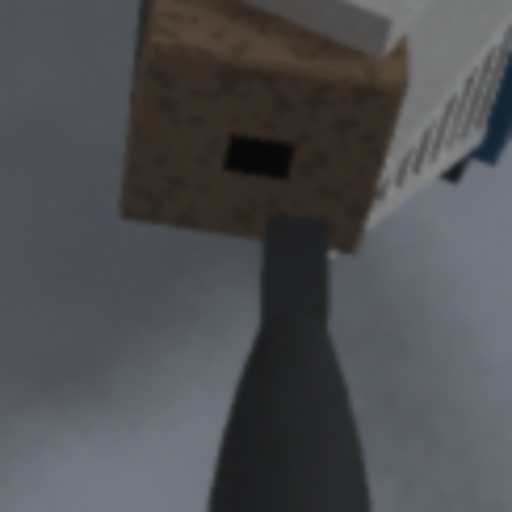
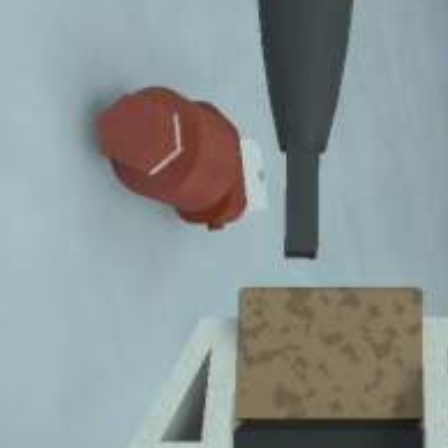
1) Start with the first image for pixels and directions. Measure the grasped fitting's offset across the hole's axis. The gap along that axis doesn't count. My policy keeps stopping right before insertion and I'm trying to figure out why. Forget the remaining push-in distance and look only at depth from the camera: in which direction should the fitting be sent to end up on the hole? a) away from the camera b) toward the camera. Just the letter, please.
b
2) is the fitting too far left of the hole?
no
